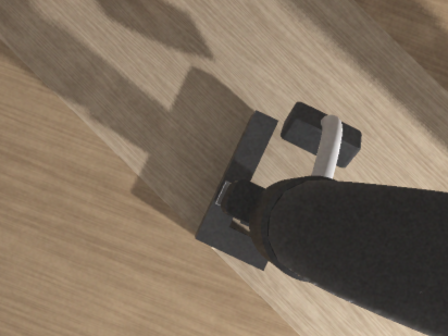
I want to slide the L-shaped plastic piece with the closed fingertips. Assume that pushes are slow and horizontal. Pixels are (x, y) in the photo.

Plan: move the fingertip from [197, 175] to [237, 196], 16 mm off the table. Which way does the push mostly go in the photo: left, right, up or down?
right

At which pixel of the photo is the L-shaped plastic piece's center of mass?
[237, 197]

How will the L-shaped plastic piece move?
It slides along with almost no turn.
